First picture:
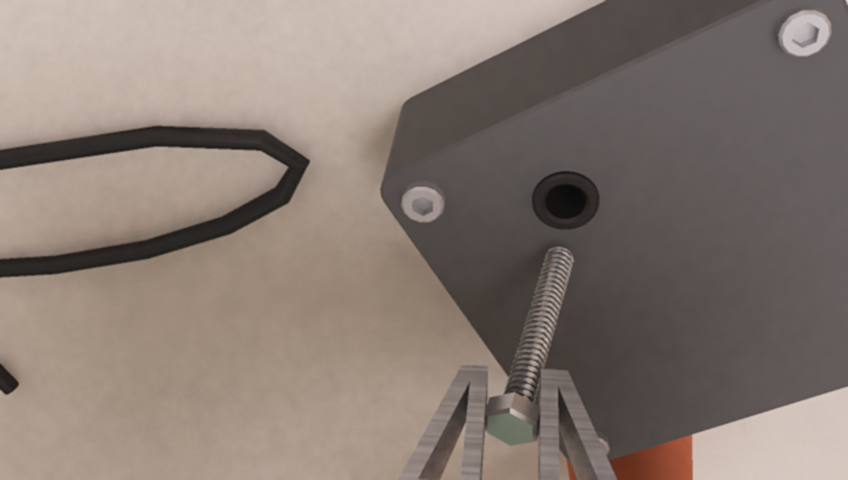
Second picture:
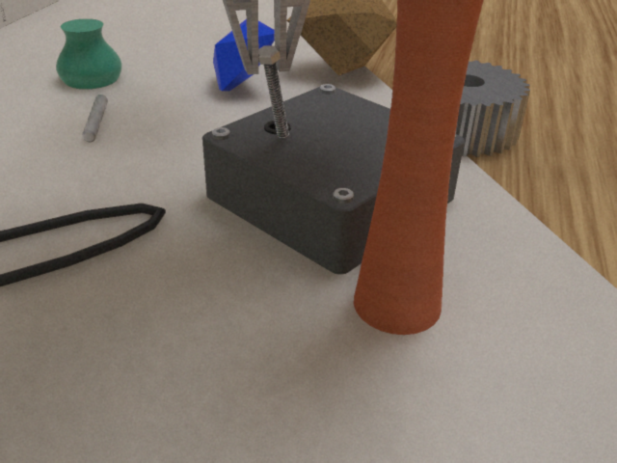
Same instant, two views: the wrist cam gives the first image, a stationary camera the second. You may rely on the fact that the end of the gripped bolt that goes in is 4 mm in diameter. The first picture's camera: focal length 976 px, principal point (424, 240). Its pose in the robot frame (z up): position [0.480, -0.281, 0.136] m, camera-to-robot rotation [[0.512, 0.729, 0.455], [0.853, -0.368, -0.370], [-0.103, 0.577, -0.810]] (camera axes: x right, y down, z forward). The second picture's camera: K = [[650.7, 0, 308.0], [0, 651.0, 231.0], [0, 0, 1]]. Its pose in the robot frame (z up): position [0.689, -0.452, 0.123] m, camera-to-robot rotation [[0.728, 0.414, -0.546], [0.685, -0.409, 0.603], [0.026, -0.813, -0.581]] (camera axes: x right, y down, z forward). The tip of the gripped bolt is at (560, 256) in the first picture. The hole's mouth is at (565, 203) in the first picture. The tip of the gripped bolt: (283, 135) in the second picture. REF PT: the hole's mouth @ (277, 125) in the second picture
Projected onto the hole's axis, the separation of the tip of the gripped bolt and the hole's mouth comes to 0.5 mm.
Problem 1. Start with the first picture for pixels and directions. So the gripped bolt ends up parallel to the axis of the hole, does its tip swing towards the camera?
No
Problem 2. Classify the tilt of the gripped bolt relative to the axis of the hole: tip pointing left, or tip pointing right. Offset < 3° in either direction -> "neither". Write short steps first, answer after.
Tip at (560, 256)
30 mm back along its center line: (511, 423)
If it were straight, that would be at (563, 409)
The difference has a component of 52.0 px left
At about 8.61 px/mm, that's 52.0 / 8.61 = 6.0 mm
Its tail end leans asin(6.0 / 30) = 12° that way, so its tip points right
Answer: Right
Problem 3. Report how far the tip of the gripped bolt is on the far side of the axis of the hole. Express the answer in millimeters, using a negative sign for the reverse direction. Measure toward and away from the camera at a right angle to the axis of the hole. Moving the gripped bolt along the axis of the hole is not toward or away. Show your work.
The first picture: tip at (560, 256), hole at (565, 203)
The second picture: tip at (283, 135), hole at (277, 125)
Let g be the gap along the axis, d the offset away from the first picture's camera, and s the offset to the right in the first picture
s ≈ -0.9 mm
In the first picture it looks 7.3 mm out along the axis: 0.55 g + 0.84 d = 7.3
In the second picture it looks -3.1 mm out along the axis: 0.9 g - 0.42 d + 0.15 s = -3.1
Solving: g = 0.6 mm, d = 8.3 mm
Answer: 8.3
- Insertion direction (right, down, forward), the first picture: [0.10, -0.58, 0.81]
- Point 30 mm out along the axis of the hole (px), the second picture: (277, 37)
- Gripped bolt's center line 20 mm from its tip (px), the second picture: (273, 82)
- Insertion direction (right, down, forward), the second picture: [-0.03, 0.81, 0.58]
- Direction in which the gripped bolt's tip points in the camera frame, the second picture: [0.13, 0.70, 0.70]
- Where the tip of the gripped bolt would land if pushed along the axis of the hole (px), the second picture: (283, 136)
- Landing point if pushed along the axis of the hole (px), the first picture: (560, 253)
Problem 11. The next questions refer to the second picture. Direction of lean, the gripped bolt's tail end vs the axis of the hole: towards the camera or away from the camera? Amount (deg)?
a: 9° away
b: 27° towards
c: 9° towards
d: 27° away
c
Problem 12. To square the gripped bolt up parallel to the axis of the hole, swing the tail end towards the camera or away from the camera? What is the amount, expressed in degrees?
9° away
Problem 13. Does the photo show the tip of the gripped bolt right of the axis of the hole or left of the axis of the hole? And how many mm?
2.0 mm right
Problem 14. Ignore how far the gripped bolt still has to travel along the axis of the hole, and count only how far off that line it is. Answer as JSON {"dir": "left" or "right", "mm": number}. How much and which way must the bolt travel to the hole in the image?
{"dir": "left", "mm": 2.0}
